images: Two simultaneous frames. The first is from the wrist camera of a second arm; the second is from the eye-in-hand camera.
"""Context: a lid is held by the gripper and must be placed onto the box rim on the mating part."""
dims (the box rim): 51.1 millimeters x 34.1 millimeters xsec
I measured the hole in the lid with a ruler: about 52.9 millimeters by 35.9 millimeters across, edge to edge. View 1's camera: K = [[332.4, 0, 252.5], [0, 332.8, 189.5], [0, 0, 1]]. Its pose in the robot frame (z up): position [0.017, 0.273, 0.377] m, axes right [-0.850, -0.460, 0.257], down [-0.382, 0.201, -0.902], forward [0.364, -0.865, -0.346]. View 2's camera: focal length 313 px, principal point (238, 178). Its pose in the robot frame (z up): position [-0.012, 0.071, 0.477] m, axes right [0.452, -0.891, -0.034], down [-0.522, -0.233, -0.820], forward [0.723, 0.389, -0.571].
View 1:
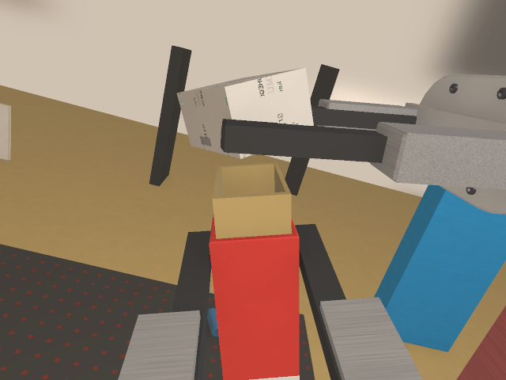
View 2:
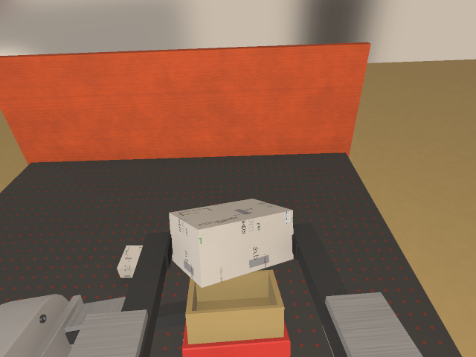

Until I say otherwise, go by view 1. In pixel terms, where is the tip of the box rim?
(249, 178)

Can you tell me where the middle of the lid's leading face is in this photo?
(247, 140)

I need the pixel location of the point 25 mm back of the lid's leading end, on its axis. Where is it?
(235, 87)

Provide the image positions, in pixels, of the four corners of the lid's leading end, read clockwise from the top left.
(191, 146), (251, 127), (314, 133), (240, 159)

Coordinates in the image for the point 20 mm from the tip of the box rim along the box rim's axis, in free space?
(247, 138)

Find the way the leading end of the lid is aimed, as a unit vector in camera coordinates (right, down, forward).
[0.20, 0.92, 0.34]

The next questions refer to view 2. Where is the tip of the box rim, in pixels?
(233, 289)

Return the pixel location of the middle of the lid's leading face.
(232, 260)

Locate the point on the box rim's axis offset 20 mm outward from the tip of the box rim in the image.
(232, 258)

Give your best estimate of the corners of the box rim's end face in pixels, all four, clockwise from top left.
(190, 275), (272, 269), (284, 307), (185, 314)

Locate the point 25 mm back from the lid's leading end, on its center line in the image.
(230, 215)

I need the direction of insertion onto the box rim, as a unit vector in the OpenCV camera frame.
[0.03, 0.95, 0.30]

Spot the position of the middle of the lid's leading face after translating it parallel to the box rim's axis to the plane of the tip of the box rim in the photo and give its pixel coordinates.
(233, 289)

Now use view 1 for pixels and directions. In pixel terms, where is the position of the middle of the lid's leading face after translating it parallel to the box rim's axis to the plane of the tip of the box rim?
(249, 178)

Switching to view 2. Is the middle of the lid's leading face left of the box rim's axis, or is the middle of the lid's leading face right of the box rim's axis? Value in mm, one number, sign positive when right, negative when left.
-0.1

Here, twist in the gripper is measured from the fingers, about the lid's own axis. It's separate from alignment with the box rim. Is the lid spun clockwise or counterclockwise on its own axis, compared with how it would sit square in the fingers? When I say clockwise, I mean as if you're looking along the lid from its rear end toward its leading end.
Counterclockwise

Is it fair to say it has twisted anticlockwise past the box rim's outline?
Yes

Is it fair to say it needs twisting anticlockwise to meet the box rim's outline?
No

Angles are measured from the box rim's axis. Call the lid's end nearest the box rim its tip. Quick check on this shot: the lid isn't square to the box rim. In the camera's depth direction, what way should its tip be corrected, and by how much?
Away from the camera, 9°

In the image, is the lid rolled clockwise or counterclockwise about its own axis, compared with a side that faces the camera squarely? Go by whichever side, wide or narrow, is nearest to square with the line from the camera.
Counterclockwise

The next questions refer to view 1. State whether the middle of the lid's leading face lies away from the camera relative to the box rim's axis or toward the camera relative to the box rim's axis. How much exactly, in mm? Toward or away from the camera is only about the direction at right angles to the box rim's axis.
Toward, 0.1 mm
